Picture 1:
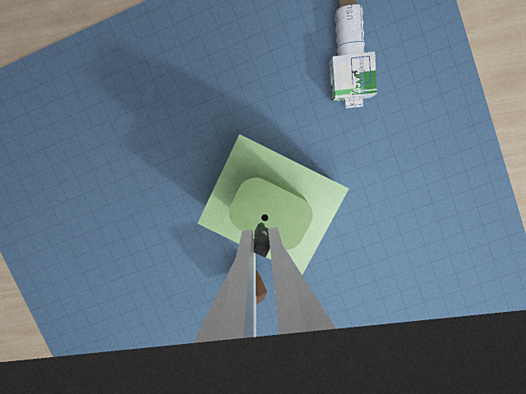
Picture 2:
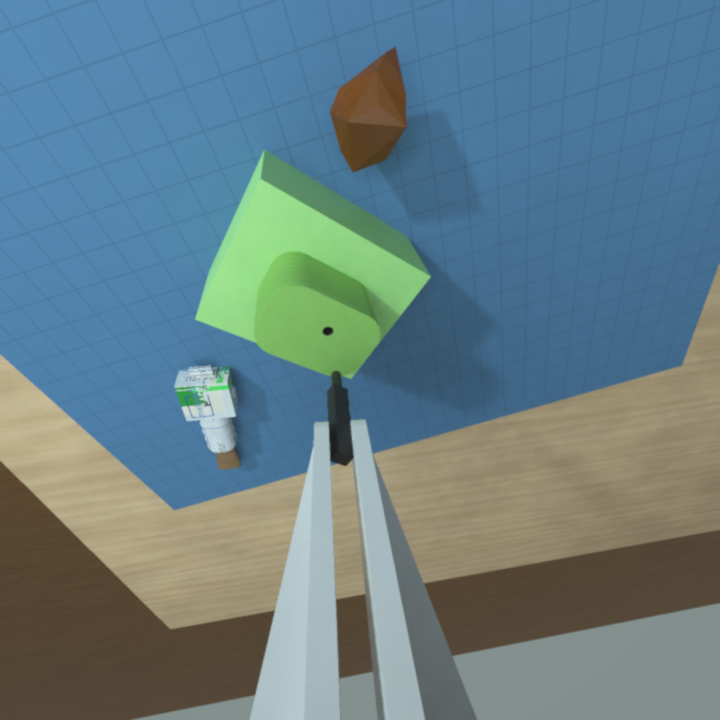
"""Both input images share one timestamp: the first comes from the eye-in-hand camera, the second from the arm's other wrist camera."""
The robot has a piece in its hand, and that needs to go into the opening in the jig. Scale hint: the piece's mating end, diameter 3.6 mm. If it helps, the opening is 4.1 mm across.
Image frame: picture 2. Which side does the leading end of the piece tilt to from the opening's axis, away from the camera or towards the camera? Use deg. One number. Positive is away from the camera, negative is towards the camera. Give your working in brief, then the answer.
Leading end at (336, 374)
30 mm back along its center line: (340, 439)
If it were straight, that would be at (346, 441)
The difference has a component of 2.8 px towards the camera
At about 2.21 px/mm, that's 2.8 / 2.21 = 1.3 mm
Its back end leans asin(1.3 / 30) = 2° that way, so its leading end points away from the camera
Final answer: 2
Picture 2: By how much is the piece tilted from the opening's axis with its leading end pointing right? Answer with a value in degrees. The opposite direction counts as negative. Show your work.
Leading end at (336, 374)
30 mm back along its center line: (340, 439)
If it were straight, that would be at (346, 441)
The difference has a component of 5.6 px left
At about 3.44 px/mm, that's 5.6 / 3.44 = 1.6 mm
Its back end leans asin(1.6 / 30) = 3° that way, so its leading end points right
Final answer: 3
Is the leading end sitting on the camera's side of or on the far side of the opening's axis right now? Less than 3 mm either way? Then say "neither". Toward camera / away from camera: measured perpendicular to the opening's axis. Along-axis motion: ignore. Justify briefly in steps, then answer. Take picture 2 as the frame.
Leading end at (336, 374), opening at (327, 331)
Gap along the axis ≈ 25.0 mm
Pushed straight in, it lands at (329, 333)
Its miss has a component of 2.0 px away from the camera
Scale that way ≈ 2.07 px/mm
Offset = 2.0 / 2.07 = 1.0 mm
Final answer: neither
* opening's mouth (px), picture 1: (264, 217)
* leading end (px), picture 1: (261, 225)
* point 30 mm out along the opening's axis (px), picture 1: (262, 229)
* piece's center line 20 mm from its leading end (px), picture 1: (261, 237)
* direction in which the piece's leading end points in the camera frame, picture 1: [-0.01, -0.16, 0.99]
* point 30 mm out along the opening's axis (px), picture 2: (335, 382)
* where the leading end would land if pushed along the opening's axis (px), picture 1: (263, 216)
